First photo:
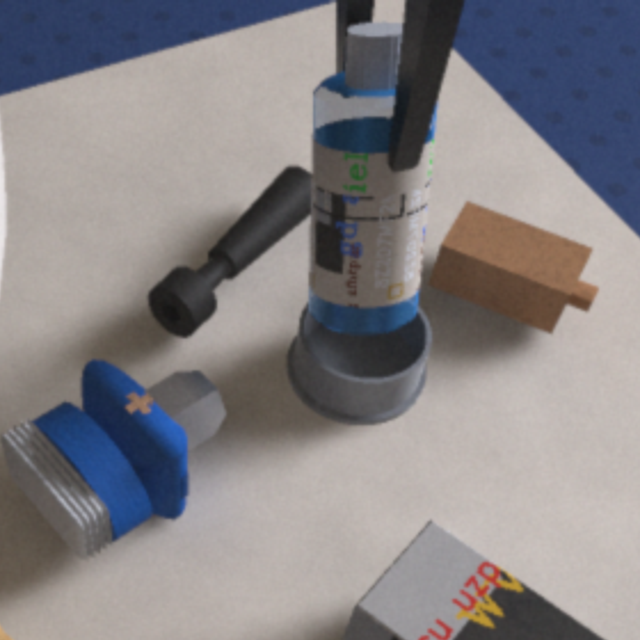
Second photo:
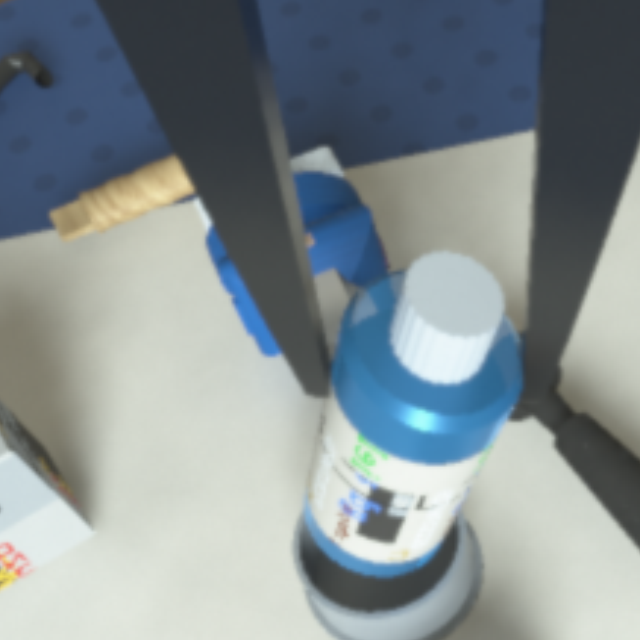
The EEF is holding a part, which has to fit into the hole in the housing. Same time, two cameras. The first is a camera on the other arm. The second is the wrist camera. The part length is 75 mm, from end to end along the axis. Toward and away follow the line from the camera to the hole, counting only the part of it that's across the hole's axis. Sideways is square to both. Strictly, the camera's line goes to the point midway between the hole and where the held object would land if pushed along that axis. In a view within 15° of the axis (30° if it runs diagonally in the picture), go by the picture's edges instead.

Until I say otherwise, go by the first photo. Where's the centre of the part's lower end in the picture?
(361, 313)
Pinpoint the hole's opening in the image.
(365, 330)
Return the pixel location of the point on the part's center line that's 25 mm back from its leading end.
(367, 229)
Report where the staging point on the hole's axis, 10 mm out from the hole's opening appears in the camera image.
(371, 306)
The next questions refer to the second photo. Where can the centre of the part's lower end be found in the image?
(375, 514)
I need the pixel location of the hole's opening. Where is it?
(379, 538)
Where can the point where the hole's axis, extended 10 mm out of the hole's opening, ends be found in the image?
(369, 516)
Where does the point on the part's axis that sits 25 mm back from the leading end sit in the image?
(395, 457)
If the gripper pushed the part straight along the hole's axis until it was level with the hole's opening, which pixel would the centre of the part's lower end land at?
(381, 529)
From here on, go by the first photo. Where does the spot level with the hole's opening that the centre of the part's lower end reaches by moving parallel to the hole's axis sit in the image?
(357, 330)
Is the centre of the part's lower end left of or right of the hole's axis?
Left
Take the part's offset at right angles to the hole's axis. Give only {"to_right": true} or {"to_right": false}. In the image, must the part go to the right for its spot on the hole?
{"to_right": true}
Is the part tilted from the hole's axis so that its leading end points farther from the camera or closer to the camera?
Closer
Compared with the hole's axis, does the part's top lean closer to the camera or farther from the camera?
Farther
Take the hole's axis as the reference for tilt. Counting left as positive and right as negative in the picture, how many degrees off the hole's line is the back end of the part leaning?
9°
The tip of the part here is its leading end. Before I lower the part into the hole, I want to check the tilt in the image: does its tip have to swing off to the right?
No
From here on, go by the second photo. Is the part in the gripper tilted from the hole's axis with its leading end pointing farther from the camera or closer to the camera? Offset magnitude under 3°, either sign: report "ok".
Farther
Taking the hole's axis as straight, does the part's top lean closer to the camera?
Yes
